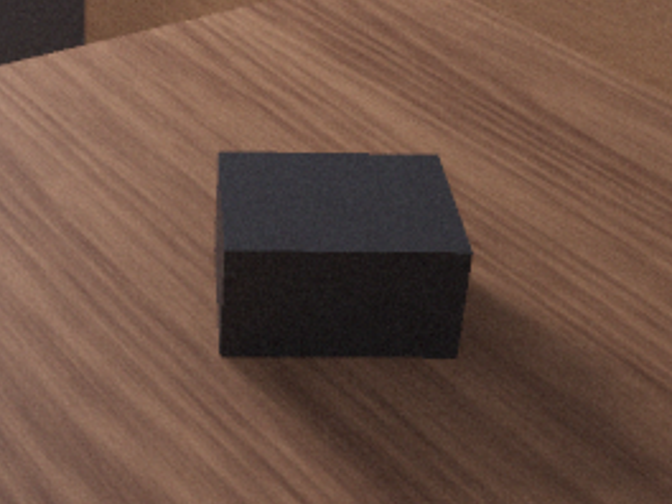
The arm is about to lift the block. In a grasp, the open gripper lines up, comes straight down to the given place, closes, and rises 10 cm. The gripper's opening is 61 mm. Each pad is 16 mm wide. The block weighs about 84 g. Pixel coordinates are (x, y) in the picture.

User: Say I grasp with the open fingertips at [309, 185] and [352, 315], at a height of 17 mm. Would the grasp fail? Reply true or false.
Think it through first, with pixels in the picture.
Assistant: Way in: clear.
The fingers overlap it by 15 mm from their tips.
Width at the pads: 48 mm
Once gripped, the pads press on it about 5° from head-on.
Weight: about 84 g
Center of mass: [333, 251], 1 mm horizontally from the middle of where it's gripped
The pads can hold that.
Answer: false
